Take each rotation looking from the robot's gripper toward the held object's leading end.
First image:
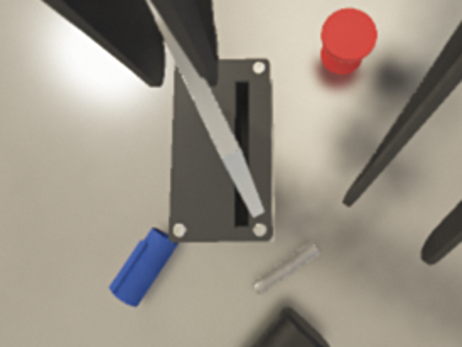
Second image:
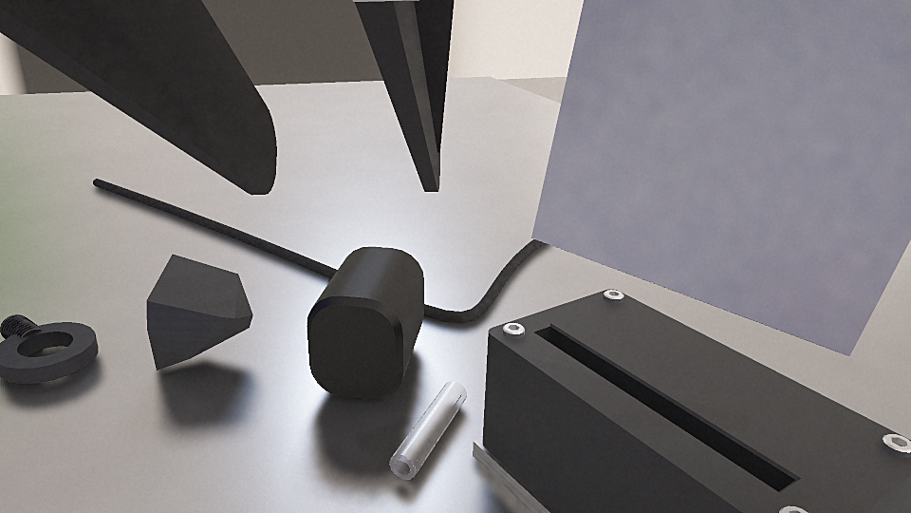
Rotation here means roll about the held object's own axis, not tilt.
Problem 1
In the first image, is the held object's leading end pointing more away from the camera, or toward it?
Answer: away

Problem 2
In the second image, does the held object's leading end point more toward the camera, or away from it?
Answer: away

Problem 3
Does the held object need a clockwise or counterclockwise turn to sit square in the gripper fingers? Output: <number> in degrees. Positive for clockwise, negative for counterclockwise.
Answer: +26
